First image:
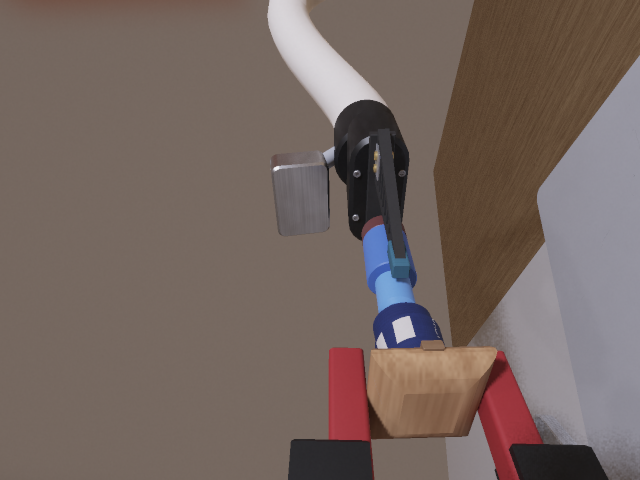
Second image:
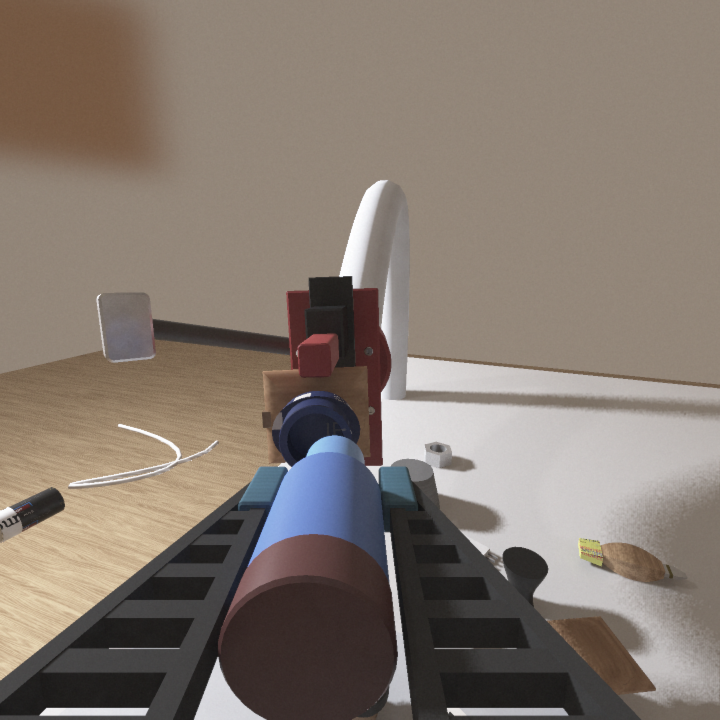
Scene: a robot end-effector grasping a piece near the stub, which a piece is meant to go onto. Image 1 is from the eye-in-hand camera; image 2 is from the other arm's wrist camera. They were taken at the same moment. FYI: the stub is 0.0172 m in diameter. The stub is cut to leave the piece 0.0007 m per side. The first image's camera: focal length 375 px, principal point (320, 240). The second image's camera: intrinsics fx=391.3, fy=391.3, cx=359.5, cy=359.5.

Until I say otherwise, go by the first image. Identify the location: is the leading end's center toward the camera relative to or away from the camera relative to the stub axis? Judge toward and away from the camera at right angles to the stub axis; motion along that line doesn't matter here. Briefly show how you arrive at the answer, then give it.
The first image: leading end at (401, 324), stub at (398, 313)
The second image: leading end at (315, 440), stub at (335, 460)
Let g be the gap along the axis, d the offset away from the first image's camera, and s the offset to the right in the first image
s ≈ 0.7 mm
In the first image it looks 4.6 mm out along the axis: 0.74 g + 0.67 d = 4.6
In the second image it looks -7.4 mm across the axis (right is positive): 1.0 d - 0.08 s = -7.4
Solving: g = 12.9 mm, d = -7.3 mm
Answer: Toward

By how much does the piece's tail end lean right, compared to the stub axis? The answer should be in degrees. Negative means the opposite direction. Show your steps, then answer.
Leading end at (401, 324)
30 mm back along its center line: (421, 386)
If it were straight, that would be at (414, 391)
The difference has a component of 7.1 px right
At about 2.97 px/mm, that's 7.1 / 2.97 = 2.4 mm
Its tail end leans asin(2.4 / 30) = 5° that way, so its leading end points left
Answer: 5

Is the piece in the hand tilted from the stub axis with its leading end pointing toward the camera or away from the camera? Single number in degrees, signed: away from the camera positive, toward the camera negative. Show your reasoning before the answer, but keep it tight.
If it were straight, the piece would be seen about 49° from end-on
It's seen about 46° from end-on
Its tail end leans 49 - 46 = 3° toward the camera, so its leading end points away from the camera
Answer: 3

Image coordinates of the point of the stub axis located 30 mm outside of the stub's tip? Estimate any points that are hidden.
(409, 371)

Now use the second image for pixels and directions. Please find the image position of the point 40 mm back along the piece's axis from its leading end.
(318, 411)

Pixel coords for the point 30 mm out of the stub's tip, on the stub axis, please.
(340, 425)

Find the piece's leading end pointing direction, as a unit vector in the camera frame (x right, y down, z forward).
[0.09, 0.12, -0.99]

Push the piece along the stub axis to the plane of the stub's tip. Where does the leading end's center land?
(310, 457)

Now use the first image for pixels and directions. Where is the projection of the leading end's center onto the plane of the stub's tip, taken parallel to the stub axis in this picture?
(397, 301)
